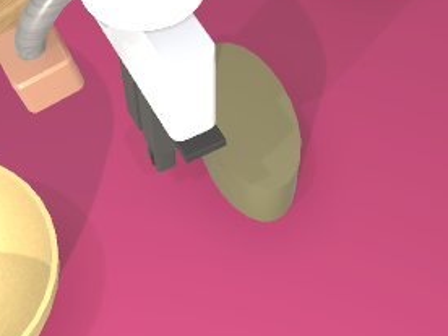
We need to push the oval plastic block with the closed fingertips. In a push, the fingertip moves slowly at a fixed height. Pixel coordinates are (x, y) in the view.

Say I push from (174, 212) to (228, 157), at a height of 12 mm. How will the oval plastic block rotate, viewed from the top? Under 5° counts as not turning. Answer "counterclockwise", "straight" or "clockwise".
straight
